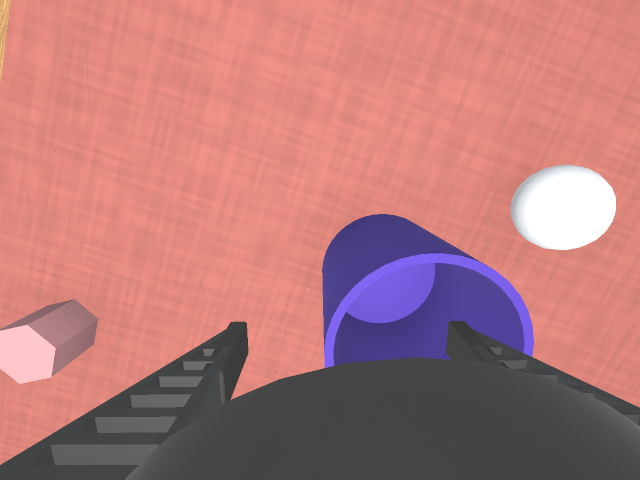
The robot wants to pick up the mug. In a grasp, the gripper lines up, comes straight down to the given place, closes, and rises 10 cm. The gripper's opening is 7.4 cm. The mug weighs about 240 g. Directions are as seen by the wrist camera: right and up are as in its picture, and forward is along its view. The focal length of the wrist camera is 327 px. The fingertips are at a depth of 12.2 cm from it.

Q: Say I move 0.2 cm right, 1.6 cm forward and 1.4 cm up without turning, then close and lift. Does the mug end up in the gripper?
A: Yes.

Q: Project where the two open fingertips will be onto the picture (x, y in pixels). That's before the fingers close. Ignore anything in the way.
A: (260, 294) and (436, 293)

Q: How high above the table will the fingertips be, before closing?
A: 8.1 cm

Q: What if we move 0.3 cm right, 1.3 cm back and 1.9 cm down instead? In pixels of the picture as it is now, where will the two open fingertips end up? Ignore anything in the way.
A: (248, 405) and (471, 404)

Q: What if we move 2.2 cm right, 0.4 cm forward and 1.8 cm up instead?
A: (306, 287) and (499, 286)

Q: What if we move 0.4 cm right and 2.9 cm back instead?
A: (239, 367) and (498, 366)

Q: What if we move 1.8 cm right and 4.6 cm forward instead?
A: (302, 311) and (446, 310)
